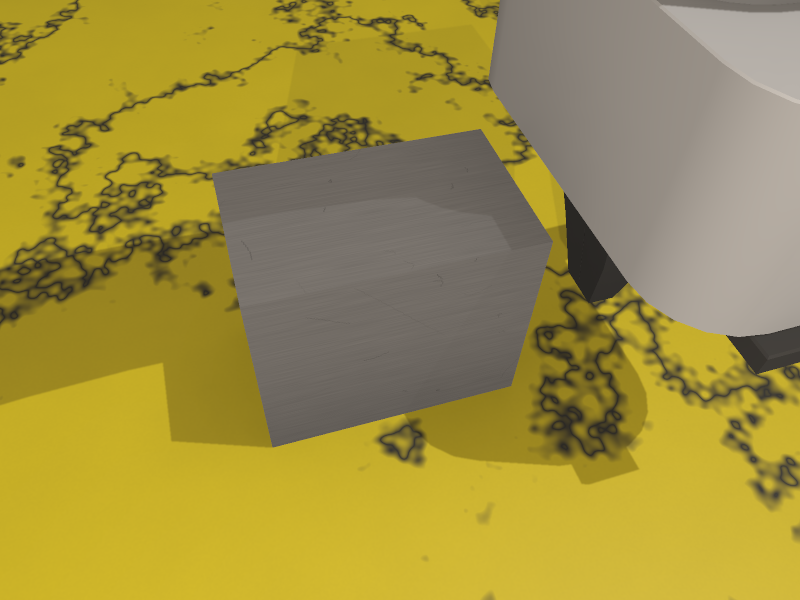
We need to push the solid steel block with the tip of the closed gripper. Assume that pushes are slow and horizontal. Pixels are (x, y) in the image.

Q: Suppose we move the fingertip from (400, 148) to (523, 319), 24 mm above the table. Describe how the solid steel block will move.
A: It slides, and turns clockwise by about 55° (seen from above).

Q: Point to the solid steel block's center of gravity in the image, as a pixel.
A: (375, 289)
